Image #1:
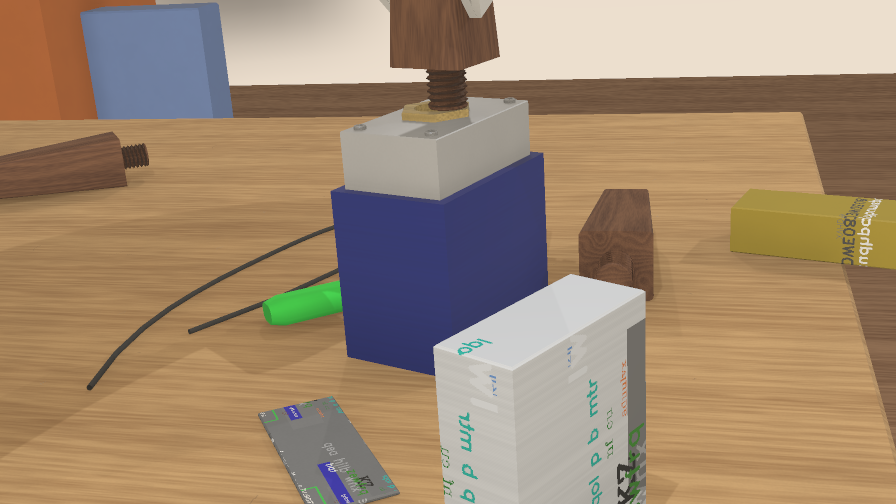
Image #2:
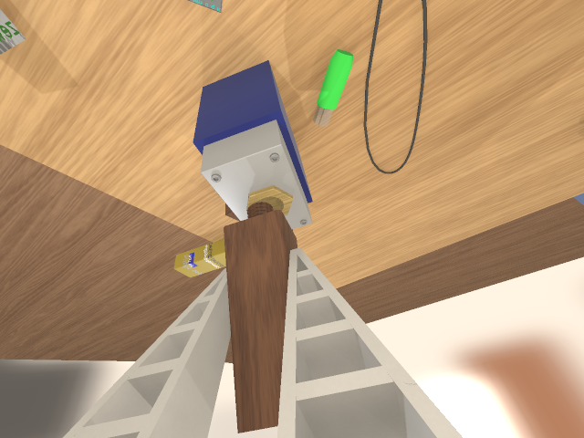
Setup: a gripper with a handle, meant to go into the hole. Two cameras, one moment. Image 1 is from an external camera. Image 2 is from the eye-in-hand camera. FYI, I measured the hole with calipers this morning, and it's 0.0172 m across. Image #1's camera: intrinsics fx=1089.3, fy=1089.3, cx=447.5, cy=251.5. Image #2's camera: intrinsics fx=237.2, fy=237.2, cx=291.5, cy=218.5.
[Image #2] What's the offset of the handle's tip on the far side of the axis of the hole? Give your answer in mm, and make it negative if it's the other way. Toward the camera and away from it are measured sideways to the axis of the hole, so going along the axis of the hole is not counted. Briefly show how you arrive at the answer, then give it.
Image #2: tip at (260, 210), hole at (269, 206)
Image #1: tip at (448, 106), hole at (435, 106)
Let g be the gap along the axis, d the offset away from image #2's camera, and s the offset to the right in image #2
s ≈ -5.7 mm
In image #2 it looks 1.3 mm out along the axis: 0.75 g + 0.66 d + 0.02 s = 1.3
In image #1 it looks 4.9 mm across the axis (right is positive): 0.78 d - 0.63 s = 4.9
Solving: g = 0.4 mm, d = 1.7 mm
So: 1.7
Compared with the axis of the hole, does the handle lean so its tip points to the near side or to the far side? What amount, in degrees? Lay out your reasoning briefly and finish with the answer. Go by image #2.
If it were straight, the handle would be seen about 49° from end-on
It's seen about 49° from end-on
Its tail end leans 49 - 49 = 0°
So: 0°
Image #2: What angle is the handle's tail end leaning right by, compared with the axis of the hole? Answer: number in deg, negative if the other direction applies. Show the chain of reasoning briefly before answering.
Tip at (260, 210)
50 mm back along its center line: (267, 290)
If it were straight, that would be at (267, 290)
The difference has a component of 0.1 px left
At about 2.14 px/mm, that's 0.1 / 2.14 = 0.0 mm
Its tail end leans asin(0.0 / 50) = 0° that way
So: 0
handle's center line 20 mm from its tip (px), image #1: (445, 55)
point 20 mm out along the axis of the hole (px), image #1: (432, 55)
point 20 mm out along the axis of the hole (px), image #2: (273, 234)
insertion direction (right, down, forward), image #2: [-0.15, -0.78, 0.61]
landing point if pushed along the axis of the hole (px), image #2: (260, 209)
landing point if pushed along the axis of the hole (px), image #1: (448, 107)
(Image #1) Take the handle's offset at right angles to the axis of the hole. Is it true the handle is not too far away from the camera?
Yes
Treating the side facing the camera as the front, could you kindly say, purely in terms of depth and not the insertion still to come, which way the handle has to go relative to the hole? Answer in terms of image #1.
Toward the back
